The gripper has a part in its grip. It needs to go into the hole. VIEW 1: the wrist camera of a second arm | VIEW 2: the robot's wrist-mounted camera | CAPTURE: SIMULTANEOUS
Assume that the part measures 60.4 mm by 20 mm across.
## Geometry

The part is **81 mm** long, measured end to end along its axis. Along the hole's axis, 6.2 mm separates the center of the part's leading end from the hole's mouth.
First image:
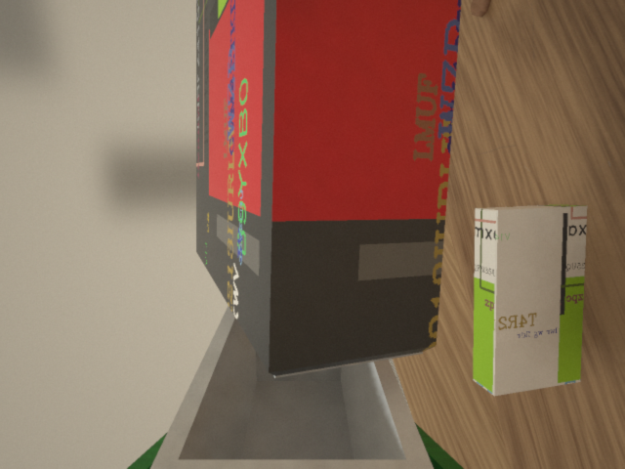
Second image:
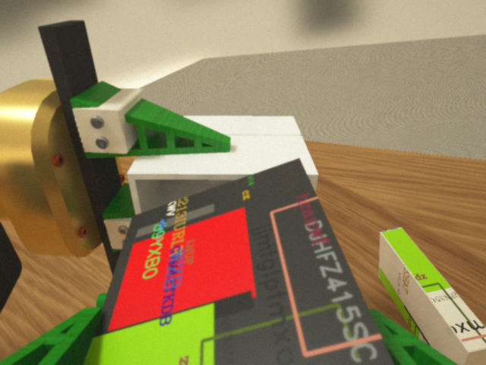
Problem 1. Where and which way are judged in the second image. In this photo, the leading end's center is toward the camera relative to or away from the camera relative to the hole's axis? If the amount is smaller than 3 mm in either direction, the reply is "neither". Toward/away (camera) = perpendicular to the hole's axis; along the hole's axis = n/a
toward

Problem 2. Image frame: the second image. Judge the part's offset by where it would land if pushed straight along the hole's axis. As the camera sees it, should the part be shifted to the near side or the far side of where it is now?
the far side

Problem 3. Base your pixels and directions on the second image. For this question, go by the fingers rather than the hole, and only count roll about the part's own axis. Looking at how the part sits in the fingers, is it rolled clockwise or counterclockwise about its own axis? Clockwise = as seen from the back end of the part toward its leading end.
counterclockwise

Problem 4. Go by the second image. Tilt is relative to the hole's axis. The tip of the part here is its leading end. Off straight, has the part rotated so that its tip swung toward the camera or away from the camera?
Toward the camera

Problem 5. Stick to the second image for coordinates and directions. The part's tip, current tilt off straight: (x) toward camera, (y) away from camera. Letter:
x

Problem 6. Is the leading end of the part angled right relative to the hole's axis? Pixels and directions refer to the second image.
no

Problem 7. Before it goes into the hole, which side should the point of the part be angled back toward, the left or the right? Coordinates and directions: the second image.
It should be angled back toward the right.

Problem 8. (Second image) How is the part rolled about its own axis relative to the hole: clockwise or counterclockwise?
counterclockwise

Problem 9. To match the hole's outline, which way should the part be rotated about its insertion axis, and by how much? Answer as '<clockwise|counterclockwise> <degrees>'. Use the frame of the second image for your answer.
clockwise 21

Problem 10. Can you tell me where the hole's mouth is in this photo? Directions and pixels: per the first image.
(296, 323)

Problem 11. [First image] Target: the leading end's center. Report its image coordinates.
(274, 289)

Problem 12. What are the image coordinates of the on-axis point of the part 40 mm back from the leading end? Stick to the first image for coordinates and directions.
(279, 53)

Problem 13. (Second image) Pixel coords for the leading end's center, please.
(223, 207)

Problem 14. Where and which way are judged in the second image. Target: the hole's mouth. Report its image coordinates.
(223, 205)

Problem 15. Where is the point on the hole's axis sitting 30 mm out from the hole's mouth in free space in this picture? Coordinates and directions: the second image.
(219, 267)

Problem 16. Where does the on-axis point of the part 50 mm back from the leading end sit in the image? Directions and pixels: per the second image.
(229, 354)

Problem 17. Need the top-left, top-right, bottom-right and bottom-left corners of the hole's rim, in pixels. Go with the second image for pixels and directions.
(134, 179), (311, 180), (303, 228), (144, 227)

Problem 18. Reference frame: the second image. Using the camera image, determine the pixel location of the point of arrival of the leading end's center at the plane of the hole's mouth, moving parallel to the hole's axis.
(224, 196)

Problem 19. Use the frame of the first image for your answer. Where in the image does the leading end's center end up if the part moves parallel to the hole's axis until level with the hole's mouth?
(274, 322)
